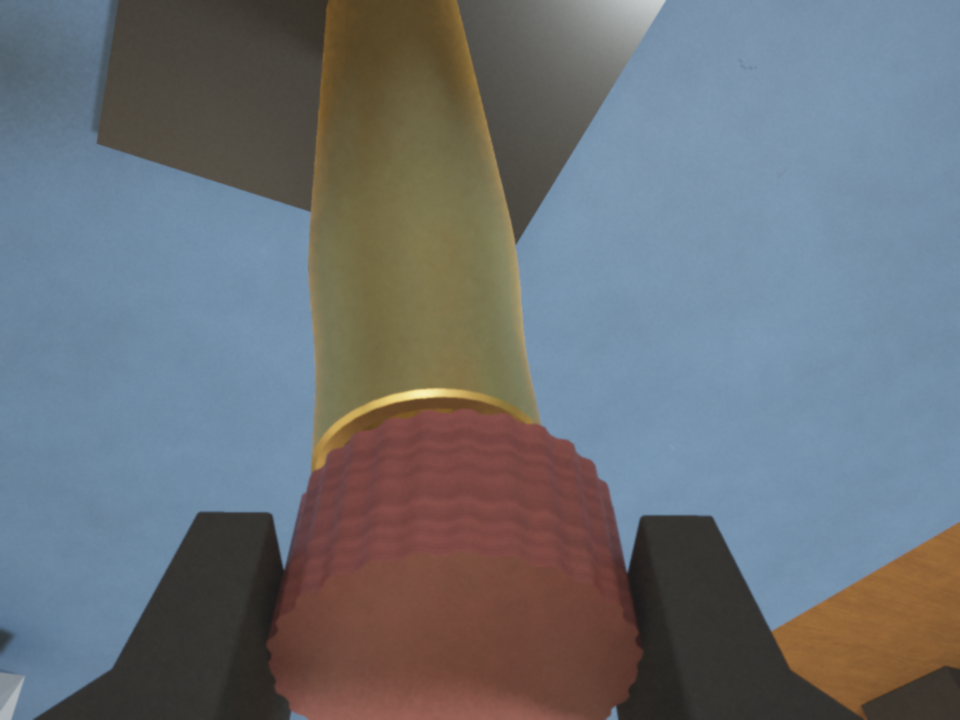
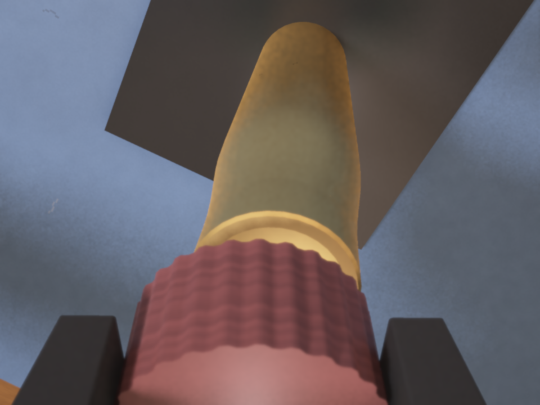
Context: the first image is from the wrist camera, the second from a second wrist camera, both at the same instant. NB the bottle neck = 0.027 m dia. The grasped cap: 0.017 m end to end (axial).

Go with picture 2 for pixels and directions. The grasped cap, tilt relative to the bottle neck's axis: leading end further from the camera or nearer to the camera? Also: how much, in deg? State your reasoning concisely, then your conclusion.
If it were straight, the grasped cap would be seen about 41° from end-on
It's seen about 49° from end-on
Its tail end leans 49 - 41 = 8° further from the camera, so its leading end points nearer to the camera
Answer: 8° nearer
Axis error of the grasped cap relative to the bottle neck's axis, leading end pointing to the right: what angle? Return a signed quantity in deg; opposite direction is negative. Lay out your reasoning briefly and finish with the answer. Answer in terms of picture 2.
Leading end at (253, 326)
10 mm back along its center line: (252, 387)
If it were straight, that would be at (244, 379)
The difference has a component of 9.0 px to the right
At about 7.79 px/mm, that's 9.0 / 7.79 = 1.2 mm
Its tail end leans asin(1.2 / 10) = 7° that way, so its leading end points to the left
Answer: -7
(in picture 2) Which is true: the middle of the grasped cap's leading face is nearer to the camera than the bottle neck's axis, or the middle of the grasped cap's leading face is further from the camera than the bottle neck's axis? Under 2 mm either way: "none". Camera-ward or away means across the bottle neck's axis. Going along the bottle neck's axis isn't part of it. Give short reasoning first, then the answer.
Picture 2: leading end at (253, 326), bottle neck at (273, 288)
Picture 1: leading end at (457, 527), bottle neck at (431, 472)
Let g be the gap along the axis, d the offset away from picture 2's camera, and s the offset to the right in picture 2
s ≈ -2.2 mm
In picture 2 it looks 5.7 mm out along the axis: 0.61 g + 0.79 d + 0.02 s = 5.7
In picture 1 it looks 6.0 mm out along the axis: 0.81 g - 0.59 d - 0.08 s = 6.0
Solving: g = 8.0 mm, d = 1.1 mm
Answer: none
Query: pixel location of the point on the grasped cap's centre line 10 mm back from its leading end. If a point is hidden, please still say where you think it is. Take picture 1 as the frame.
(456, 608)
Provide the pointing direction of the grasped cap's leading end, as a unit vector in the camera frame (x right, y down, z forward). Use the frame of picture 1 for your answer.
[-0.01, -0.60, 0.80]
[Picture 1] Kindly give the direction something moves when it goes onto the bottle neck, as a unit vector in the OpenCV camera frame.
[-0.11, -0.71, 0.70]
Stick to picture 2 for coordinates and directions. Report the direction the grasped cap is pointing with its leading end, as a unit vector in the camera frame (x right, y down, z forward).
[-0.01, -0.60, 0.80]
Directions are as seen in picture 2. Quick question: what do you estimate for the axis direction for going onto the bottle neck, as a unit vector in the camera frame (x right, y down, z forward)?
[0.08, -0.47, 0.88]
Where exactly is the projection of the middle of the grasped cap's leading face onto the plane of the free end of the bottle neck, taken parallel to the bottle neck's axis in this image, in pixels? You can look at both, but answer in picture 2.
(258, 292)
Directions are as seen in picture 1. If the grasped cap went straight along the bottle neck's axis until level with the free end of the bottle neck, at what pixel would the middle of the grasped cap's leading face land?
(450, 466)
